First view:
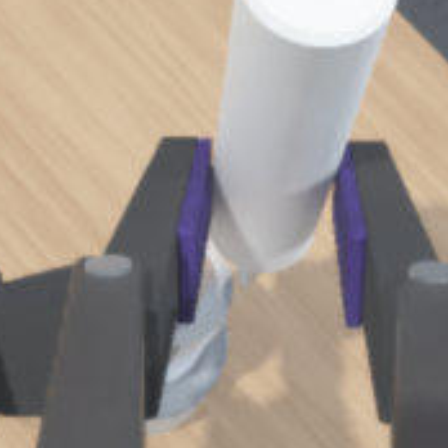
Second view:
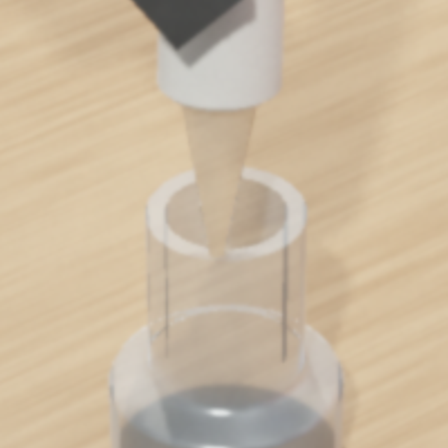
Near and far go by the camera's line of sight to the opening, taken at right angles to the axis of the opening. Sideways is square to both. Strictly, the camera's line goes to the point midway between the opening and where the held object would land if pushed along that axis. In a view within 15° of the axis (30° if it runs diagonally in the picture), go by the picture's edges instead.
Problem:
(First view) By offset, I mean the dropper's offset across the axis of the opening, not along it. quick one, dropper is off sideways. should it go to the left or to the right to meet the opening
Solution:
to the left
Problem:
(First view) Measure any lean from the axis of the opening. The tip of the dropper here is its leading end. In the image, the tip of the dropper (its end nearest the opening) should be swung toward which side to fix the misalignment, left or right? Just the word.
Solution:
left
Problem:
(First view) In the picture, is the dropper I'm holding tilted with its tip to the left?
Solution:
No
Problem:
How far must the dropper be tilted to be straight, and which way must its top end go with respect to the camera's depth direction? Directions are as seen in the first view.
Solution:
3.9 degrees, top end away from the camera
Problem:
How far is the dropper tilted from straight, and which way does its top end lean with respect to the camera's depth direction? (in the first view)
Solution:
3.9 degrees, top end toward the camera
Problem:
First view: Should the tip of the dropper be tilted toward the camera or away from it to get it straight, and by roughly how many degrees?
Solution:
Toward the camera, 3.9°
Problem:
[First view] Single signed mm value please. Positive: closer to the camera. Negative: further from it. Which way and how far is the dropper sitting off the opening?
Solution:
-6.7
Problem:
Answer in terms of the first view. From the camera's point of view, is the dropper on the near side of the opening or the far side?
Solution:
The far side.
